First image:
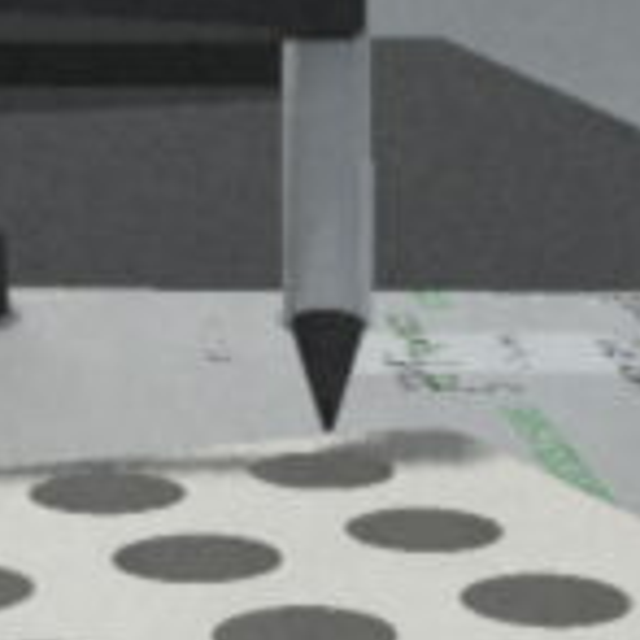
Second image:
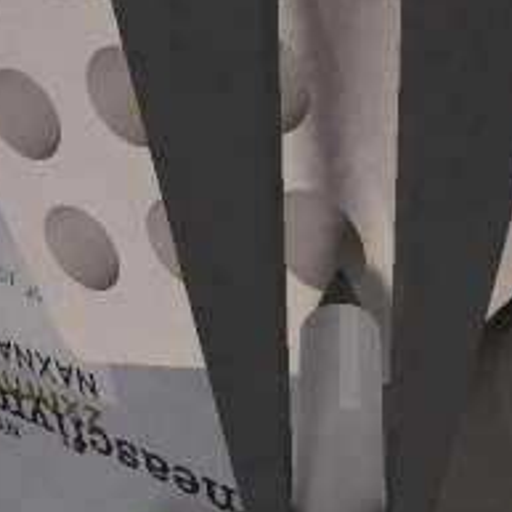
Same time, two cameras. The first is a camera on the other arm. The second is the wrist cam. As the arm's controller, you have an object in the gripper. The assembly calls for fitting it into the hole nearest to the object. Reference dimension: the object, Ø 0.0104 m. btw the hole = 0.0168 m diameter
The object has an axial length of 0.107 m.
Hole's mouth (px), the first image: (321, 470)
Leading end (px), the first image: (328, 432)
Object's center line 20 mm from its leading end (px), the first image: (327, 269)
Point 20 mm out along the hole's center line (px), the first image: (320, 292)
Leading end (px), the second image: (339, 272)
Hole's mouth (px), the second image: (315, 242)
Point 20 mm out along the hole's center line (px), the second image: (227, 313)
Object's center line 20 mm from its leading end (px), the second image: (339, 368)
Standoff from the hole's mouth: 2.9 mm
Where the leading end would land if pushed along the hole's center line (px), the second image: (351, 262)
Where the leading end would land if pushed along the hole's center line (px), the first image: (328, 456)
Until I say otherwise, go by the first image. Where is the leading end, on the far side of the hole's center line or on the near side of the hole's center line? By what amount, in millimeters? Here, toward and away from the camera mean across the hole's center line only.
6.1 mm to the far side
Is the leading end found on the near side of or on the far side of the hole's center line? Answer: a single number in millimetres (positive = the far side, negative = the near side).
6.1
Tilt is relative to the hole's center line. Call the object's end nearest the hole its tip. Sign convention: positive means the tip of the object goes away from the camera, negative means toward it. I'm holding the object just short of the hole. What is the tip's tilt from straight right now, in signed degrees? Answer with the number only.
-34.4
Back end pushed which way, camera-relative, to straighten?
Toward the camera.
